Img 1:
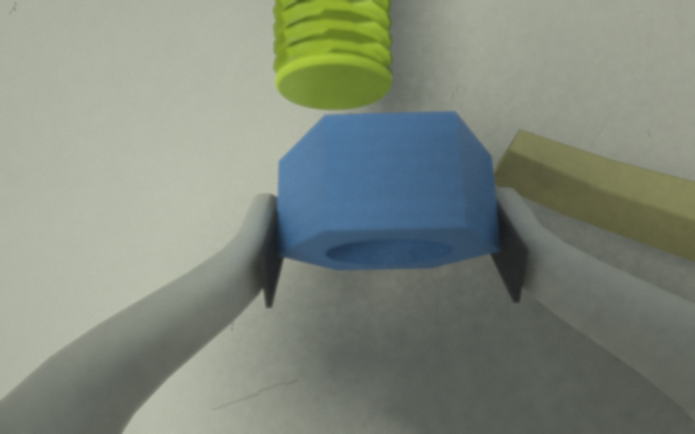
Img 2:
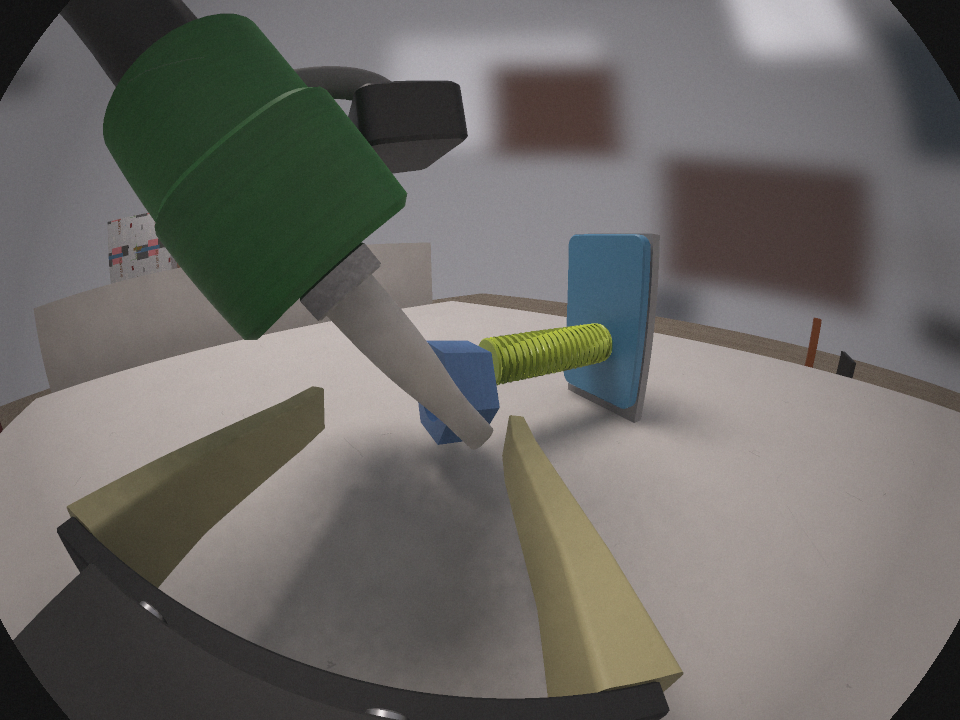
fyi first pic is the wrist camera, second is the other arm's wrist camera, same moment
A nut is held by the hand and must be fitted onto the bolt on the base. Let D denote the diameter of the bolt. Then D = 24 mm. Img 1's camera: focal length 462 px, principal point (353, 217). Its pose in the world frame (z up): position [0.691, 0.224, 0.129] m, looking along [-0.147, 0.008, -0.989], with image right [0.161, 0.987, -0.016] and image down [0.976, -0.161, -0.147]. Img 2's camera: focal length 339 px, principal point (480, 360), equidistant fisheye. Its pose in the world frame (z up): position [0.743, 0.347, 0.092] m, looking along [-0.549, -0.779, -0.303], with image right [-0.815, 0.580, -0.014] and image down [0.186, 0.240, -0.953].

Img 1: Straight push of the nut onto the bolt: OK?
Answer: Not yet. Tilt the nut's back end 7.5° farther from the camera, pivoting on its leading end. Move the nut 10.0 mm left and 7.4 mm closer to the camera. Then guide it straight on.
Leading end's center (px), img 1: (384, 157)
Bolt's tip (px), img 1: (333, 89)
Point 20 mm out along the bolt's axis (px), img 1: (335, 189)
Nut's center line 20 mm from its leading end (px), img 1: (388, 251)
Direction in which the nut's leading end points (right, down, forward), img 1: [-0.02, -0.96, 0.27]
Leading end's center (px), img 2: (474, 388)
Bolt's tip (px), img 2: (487, 362)
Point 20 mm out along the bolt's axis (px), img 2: (448, 369)
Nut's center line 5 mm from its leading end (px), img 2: (464, 389)
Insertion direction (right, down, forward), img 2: [0.89, -0.15, 0.43]
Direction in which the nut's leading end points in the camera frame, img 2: [0.88, -0.03, 0.47]
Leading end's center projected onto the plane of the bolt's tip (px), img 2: (498, 383)
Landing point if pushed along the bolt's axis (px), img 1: (382, 102)
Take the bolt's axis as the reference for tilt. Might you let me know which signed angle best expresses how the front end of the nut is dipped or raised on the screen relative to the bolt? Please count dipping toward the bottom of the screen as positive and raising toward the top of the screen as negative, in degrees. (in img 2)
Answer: +6.9°
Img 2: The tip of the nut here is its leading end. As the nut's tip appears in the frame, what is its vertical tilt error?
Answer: Tip tilted down
